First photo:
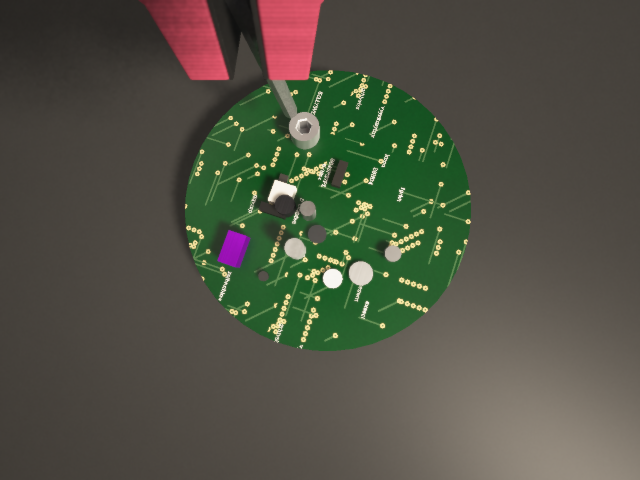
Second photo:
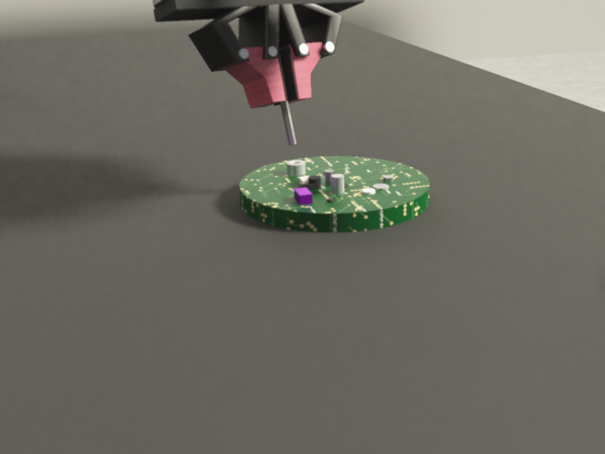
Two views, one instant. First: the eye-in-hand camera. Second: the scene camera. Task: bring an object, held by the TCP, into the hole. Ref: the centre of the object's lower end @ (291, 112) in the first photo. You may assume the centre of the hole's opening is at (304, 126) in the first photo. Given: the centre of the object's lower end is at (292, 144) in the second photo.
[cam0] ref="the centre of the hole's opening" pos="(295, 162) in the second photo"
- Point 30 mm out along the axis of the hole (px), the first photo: (292, 44)
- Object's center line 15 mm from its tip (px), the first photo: (271, 70)
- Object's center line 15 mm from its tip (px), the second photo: (286, 115)
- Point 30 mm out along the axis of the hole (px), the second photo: (294, 101)
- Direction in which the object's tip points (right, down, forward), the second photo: [0.19, 0.90, 0.40]
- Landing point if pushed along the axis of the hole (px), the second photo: (293, 164)
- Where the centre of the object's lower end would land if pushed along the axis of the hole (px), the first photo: (295, 131)
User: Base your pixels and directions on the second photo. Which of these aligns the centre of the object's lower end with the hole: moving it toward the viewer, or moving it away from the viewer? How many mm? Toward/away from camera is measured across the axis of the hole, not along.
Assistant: 2.8 mm away
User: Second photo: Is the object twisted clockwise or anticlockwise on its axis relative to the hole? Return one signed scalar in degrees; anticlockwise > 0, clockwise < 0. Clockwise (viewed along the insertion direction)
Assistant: 19.1
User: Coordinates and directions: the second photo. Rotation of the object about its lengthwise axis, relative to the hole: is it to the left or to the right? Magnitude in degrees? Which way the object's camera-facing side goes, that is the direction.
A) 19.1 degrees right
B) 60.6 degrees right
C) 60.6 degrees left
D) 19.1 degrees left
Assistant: A
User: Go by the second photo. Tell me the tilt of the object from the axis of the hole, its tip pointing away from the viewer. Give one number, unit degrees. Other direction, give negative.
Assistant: 3.4
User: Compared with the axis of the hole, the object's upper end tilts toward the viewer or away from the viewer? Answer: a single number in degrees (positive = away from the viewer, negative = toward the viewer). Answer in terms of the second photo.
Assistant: -3.4
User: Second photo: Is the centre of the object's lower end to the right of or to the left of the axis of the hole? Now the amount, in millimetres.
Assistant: 1.2 mm left
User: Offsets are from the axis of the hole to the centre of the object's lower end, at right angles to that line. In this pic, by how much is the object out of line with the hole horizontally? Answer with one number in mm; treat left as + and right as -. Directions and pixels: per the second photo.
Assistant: +1.2 mm
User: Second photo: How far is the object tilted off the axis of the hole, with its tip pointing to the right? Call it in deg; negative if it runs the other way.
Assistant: 9.8
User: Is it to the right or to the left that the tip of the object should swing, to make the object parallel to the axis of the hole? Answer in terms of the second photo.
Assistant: Left
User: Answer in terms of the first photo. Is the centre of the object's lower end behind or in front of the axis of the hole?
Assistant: In front
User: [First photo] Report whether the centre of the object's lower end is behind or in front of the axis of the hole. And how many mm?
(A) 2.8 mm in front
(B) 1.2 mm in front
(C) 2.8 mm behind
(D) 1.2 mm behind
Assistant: B
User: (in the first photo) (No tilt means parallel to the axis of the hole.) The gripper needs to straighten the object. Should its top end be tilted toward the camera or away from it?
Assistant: toward
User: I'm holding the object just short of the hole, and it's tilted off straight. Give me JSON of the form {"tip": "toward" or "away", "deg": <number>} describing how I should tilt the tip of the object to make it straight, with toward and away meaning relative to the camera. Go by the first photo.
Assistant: {"tip": "away", "deg": 4.4}
